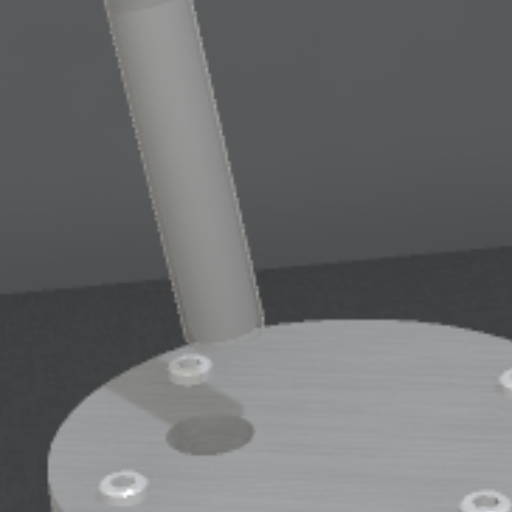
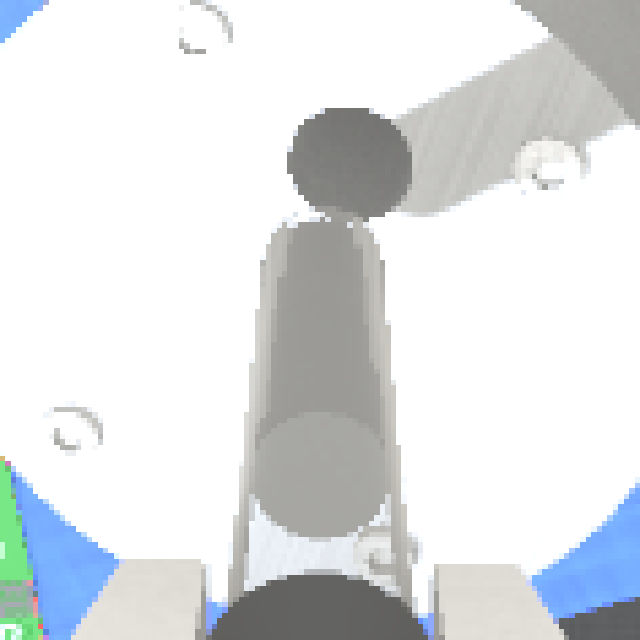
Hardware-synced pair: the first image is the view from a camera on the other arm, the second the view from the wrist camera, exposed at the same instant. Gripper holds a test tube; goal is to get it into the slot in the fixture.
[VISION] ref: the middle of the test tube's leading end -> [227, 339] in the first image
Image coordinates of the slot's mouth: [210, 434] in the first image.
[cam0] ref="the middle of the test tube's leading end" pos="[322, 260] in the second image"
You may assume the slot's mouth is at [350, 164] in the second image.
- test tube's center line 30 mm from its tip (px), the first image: [168, 88]
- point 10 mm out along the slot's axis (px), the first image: [203, 359]
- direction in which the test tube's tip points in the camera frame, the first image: [0.24, 0.90, 0.36]
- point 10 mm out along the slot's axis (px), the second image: [329, 214]
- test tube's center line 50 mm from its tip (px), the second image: [320, 558]
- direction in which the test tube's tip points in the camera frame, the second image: [0.02, -0.28, 0.96]
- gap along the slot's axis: 12 mm
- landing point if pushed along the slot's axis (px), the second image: [348, 196]
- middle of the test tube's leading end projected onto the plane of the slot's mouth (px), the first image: [234, 432]
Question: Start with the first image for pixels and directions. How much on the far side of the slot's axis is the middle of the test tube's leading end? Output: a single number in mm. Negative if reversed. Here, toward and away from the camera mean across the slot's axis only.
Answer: 0
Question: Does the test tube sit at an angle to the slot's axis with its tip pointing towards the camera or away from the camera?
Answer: towards
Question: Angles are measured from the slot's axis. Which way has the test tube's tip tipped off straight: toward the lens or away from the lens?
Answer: Toward the lens, by 10°.
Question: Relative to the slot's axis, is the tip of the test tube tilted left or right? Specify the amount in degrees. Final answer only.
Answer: right, 8 degrees
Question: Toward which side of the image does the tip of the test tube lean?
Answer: Right
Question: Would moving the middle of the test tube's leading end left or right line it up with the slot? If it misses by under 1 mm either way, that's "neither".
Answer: left
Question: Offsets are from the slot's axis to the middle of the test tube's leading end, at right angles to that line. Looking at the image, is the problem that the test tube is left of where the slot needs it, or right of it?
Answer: It's right of it.
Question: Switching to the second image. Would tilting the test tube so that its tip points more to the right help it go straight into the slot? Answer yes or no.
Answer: yes
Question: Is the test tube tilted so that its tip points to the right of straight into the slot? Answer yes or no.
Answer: no
